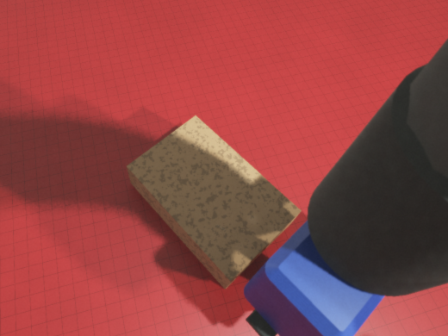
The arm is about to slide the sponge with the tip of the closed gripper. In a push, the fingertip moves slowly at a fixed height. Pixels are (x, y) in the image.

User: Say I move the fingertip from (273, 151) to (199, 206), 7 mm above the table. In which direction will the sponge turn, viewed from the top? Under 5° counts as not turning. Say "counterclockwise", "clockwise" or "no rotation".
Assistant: no rotation
